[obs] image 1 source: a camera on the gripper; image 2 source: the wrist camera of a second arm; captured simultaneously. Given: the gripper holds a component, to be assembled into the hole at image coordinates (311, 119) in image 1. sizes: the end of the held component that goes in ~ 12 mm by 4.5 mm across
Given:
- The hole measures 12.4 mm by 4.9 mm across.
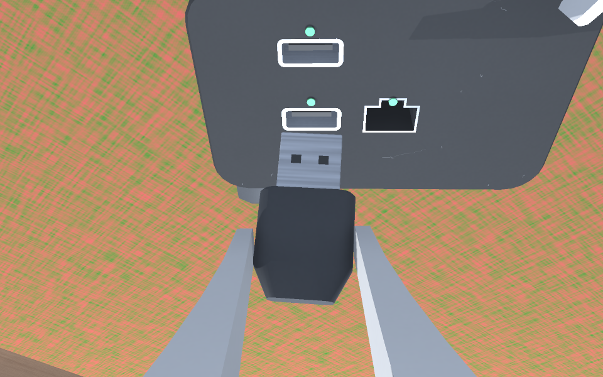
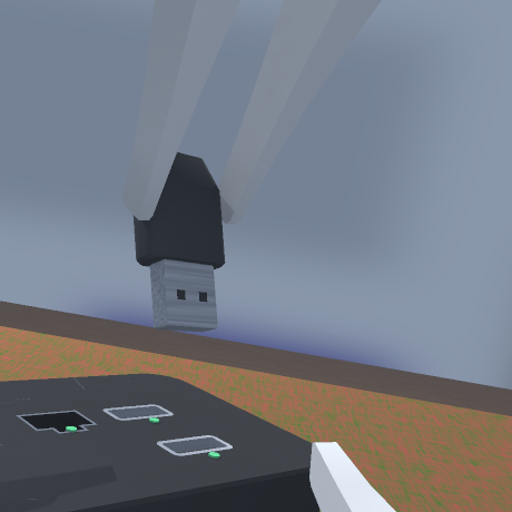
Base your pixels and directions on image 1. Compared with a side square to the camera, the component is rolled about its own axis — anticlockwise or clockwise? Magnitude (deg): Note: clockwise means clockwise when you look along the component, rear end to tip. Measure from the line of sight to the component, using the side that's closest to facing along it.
Anticlockwise, 4°
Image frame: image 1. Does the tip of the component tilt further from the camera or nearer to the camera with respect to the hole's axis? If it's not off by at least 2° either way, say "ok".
Nearer
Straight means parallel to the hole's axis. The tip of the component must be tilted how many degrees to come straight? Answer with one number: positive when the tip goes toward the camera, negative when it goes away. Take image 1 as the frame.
-24°
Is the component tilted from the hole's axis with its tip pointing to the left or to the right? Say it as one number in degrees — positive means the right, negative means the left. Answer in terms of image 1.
+2
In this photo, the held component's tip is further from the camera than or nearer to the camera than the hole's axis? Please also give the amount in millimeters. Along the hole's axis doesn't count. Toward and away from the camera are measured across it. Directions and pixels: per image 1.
Nearer, 11 mm
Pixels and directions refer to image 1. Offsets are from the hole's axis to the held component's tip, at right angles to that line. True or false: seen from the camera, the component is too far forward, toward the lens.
True
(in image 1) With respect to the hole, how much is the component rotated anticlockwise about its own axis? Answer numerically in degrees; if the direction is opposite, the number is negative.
0
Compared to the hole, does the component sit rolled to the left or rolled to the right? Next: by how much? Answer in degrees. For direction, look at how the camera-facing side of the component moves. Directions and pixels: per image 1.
0°
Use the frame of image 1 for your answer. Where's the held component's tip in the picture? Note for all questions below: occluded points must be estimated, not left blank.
(312, 137)
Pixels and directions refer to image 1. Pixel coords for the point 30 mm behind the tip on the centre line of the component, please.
(301, 288)
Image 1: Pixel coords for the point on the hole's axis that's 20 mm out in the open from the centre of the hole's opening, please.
(309, 176)
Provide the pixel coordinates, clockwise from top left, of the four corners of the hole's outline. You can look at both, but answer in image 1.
(285, 111), (337, 111), (336, 127), (286, 127)
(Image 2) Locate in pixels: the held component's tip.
(186, 328)
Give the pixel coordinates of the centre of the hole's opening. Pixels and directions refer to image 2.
(138, 412)
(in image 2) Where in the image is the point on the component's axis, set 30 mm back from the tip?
(175, 170)
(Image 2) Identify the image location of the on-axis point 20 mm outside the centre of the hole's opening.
(153, 316)
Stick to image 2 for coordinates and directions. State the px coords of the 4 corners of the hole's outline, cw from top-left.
(106, 410), (155, 406), (169, 414), (120, 419)
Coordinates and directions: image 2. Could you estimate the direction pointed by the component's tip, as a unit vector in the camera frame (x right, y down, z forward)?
[0.07, 0.99, -0.08]
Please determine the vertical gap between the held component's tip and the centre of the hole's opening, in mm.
20 mm
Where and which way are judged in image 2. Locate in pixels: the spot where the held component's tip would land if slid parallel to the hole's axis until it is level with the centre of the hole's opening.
(169, 432)
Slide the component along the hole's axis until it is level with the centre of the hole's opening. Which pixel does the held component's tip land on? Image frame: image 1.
(313, 80)
